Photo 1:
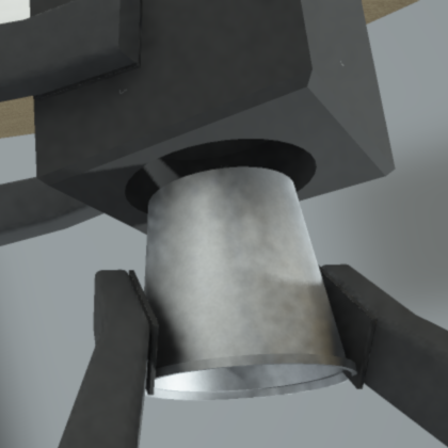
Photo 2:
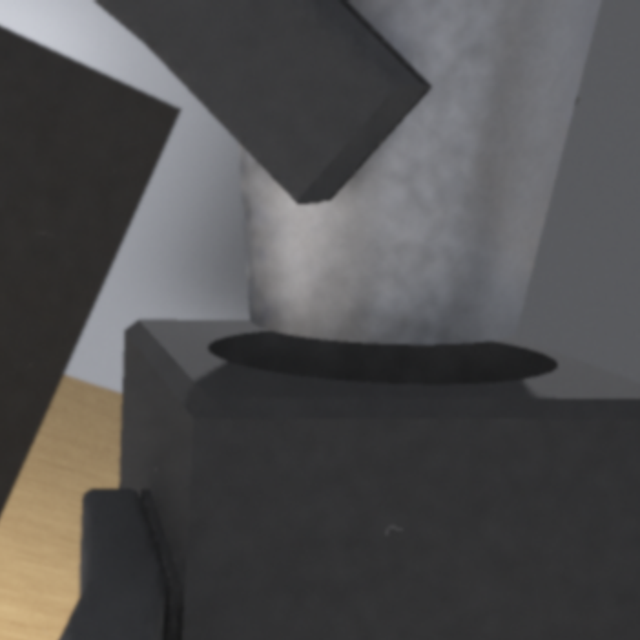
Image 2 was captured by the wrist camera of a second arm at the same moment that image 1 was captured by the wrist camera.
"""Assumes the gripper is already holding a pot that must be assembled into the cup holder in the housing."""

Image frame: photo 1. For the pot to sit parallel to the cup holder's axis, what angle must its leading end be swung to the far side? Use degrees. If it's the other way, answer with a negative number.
0
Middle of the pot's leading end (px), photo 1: x=219, y=199
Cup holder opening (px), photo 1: x=217, y=184
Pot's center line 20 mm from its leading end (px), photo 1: x=228, y=275
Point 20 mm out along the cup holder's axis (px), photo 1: x=226, y=259
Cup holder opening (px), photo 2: x=376, y=352
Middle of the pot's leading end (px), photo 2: x=379, y=323
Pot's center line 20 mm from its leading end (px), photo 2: x=392, y=174
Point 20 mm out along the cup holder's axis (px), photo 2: x=389, y=205
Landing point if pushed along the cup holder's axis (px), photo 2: x=376, y=352
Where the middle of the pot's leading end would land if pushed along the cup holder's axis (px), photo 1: x=217, y=184
